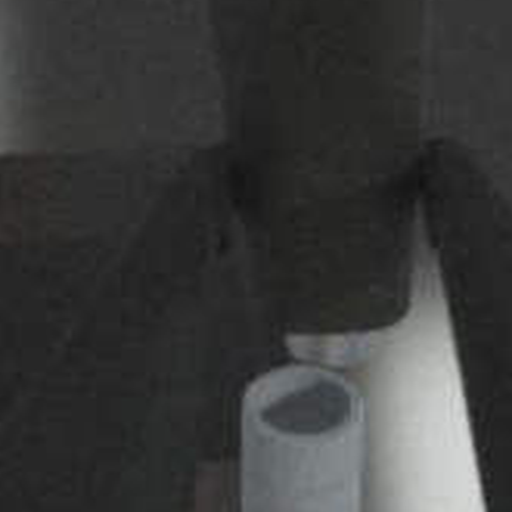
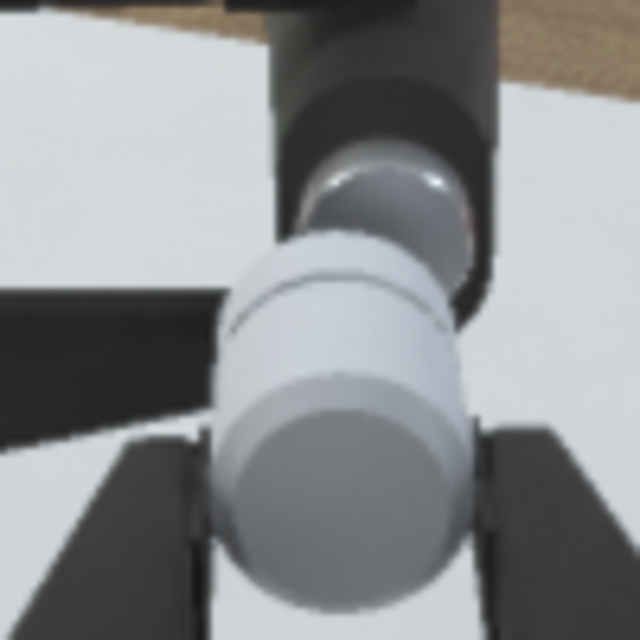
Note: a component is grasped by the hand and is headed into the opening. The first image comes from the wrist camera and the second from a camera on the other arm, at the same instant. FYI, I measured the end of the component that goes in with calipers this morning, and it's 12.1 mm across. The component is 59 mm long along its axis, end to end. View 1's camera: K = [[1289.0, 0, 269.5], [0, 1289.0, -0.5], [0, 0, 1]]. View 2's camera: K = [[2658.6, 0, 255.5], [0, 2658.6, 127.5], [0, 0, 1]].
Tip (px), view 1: (331, 340)
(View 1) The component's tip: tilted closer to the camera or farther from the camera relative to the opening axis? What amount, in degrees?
Closer, 1.4 deg
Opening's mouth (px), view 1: (302, 402)
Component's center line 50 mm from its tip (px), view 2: (383, 61)
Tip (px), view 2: (384, 247)
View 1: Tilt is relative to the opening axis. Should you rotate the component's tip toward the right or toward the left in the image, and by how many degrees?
Toward the left, 3.3°
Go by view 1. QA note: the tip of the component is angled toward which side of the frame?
Right
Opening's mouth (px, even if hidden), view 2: (336, 339)
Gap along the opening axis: 7 mm
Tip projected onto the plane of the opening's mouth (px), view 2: (388, 287)
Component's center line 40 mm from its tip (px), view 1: (320, 57)
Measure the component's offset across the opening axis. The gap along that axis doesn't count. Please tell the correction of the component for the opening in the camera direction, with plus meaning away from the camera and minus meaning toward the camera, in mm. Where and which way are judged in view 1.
-4 mm
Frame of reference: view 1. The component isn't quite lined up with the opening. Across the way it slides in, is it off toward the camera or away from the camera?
away
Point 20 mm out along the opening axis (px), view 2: (332, 229)
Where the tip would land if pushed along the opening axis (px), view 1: (330, 385)
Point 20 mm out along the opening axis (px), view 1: (305, 270)
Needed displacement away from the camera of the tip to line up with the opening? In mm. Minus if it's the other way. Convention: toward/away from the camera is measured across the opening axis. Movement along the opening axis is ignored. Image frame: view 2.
4
